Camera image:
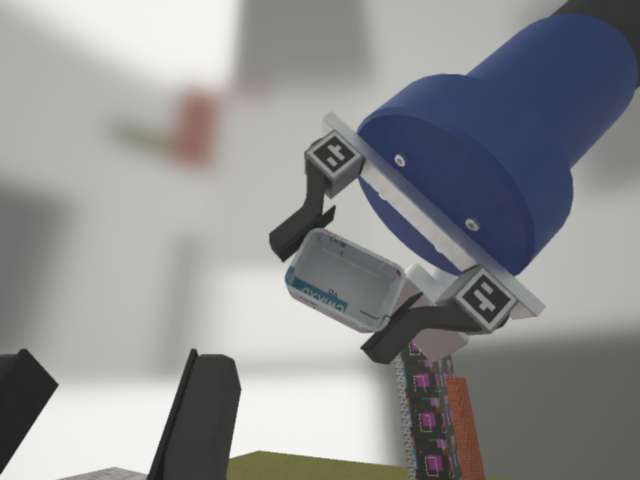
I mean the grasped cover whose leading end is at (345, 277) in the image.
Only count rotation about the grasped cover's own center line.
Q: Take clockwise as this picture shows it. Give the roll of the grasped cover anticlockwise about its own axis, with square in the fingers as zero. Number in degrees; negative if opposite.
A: 21
